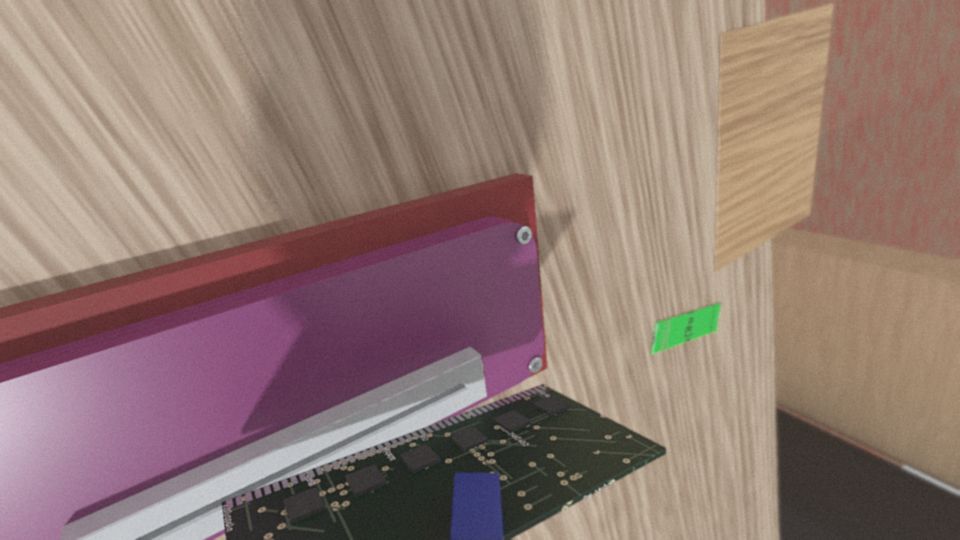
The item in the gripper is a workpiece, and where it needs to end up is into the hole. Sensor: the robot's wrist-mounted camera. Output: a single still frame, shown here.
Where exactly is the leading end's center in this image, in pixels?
(410, 434)

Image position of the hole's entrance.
(318, 456)

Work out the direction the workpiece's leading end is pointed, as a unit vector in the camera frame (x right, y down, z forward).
[-0.52, -0.13, 0.85]

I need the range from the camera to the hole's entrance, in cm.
14.5 cm

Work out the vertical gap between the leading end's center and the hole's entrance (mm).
8.7 mm

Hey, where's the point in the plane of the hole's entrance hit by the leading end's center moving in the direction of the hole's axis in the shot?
(397, 418)

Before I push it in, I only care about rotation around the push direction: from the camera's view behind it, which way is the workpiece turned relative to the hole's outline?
Clockwise

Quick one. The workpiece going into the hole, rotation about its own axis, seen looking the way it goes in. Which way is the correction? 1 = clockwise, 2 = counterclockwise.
2

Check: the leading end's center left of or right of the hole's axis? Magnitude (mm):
right, 22.9 mm

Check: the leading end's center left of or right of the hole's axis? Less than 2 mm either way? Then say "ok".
right

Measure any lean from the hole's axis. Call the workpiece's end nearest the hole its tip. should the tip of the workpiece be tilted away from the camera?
no
